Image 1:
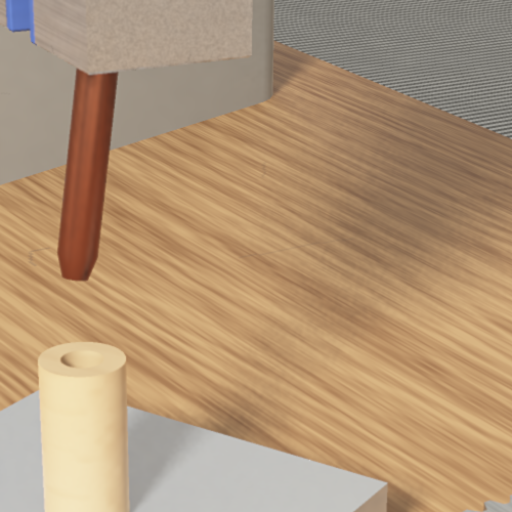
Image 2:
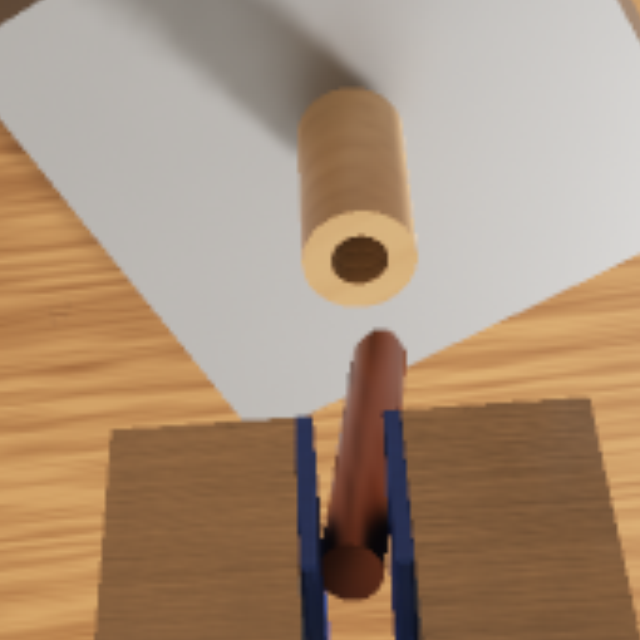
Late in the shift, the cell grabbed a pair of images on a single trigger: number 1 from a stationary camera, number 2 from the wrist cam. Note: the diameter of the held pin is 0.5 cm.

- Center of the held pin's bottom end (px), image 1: [75, 278]
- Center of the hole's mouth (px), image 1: [82, 359]
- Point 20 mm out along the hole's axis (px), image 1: [77, 212]
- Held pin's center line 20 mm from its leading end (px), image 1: [92, 118]
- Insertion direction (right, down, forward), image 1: [-0.08, 0.90, 0.42]
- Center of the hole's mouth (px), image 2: [359, 260]
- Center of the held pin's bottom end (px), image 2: [381, 344]
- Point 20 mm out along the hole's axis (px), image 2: [369, 389]
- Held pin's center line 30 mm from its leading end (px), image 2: [359, 512]
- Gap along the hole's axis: 12 mm
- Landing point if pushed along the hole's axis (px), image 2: [374, 269]
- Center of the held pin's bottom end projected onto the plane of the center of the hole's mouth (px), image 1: [78, 365]
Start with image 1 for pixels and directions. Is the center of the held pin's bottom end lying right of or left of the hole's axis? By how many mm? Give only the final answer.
Left, 1 mm
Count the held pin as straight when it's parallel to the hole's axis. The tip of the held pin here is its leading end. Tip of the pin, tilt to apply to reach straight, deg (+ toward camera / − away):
-10°
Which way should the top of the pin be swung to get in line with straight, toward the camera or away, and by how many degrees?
Toward the camera, 10°
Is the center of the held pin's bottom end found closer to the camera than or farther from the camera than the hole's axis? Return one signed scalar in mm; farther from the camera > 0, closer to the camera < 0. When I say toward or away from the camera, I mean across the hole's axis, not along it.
-2
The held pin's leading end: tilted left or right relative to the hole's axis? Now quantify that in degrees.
Left, 8 degrees
